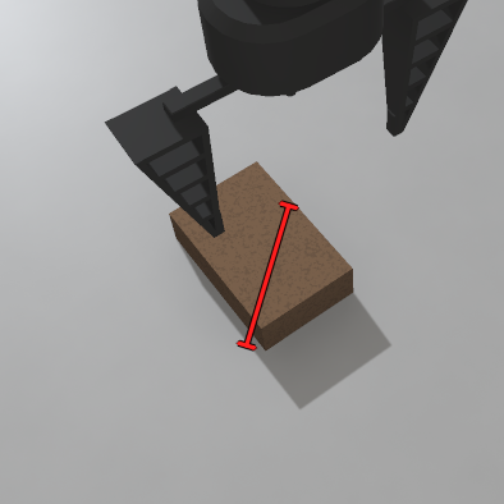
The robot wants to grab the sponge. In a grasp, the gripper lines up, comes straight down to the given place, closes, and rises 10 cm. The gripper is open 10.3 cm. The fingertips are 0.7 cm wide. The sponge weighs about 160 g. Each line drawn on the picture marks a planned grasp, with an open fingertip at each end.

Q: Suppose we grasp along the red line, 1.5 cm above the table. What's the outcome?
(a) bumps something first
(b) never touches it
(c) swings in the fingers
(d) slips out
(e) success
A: a
